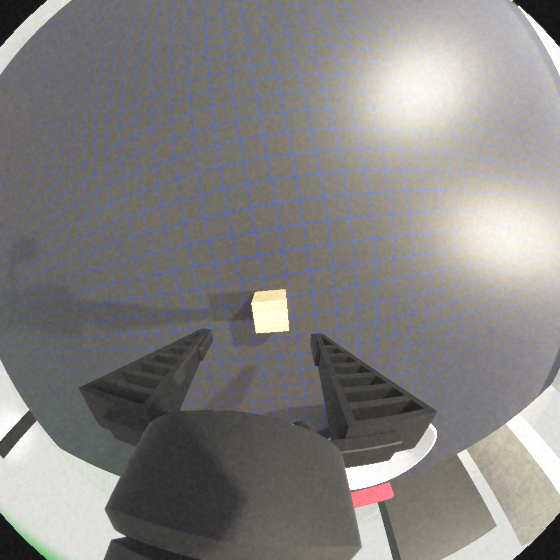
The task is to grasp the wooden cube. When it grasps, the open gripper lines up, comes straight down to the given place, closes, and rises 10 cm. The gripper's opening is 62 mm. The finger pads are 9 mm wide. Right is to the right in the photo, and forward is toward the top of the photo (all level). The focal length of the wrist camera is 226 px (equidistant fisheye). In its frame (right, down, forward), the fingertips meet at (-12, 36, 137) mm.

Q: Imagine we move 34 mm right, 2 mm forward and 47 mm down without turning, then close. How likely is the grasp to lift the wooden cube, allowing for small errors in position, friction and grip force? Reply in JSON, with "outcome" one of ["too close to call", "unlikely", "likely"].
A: {"outcome": "unlikely"}

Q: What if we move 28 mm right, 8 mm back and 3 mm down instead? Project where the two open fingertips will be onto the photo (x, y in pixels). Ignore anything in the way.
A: (256, 345) and (350, 346)

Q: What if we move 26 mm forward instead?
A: (207, 297) and (311, 301)
